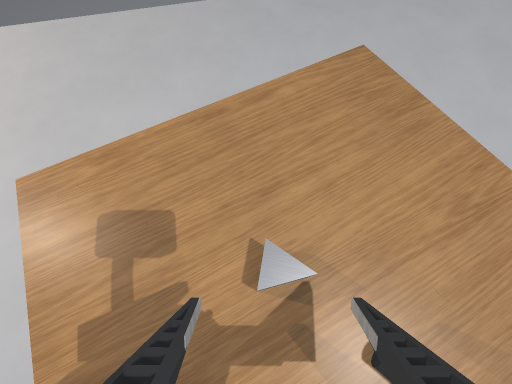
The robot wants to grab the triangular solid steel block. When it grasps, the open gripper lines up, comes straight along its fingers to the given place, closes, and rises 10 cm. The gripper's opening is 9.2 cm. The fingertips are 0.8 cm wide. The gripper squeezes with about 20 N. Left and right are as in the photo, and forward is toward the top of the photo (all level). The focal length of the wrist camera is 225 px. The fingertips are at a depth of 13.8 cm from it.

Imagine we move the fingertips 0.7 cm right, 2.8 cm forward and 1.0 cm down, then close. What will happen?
The fingers miss it, and close on air.

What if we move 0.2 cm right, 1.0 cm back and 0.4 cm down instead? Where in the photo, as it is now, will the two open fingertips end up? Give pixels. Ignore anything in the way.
(203, 322) and (354, 322)

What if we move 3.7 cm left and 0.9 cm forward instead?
(143, 288) and (288, 288)
